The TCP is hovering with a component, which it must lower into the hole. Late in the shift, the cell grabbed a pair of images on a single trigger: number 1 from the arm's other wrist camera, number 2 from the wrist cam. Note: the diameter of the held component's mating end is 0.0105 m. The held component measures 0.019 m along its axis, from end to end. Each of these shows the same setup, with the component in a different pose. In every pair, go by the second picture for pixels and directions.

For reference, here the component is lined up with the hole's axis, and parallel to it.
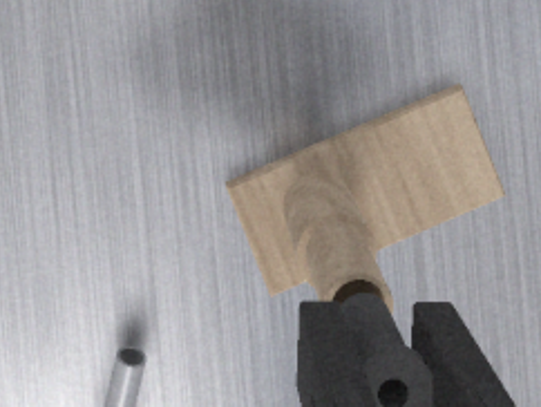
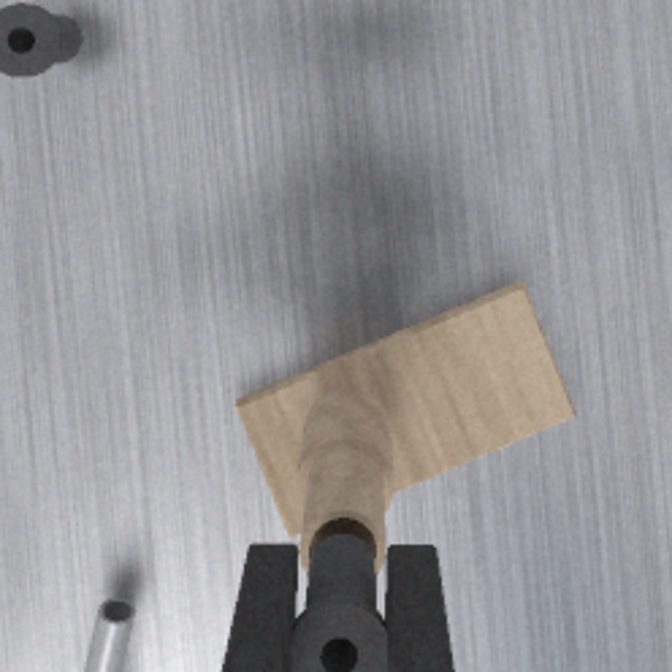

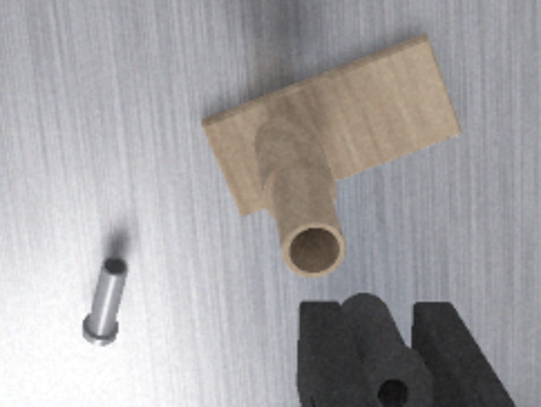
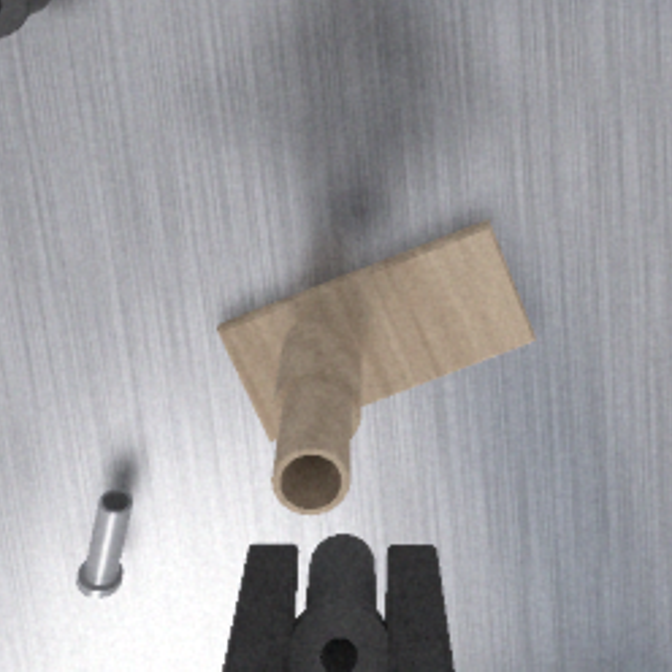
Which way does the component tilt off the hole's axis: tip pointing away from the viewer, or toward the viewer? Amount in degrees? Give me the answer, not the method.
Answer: Away, 10 deg
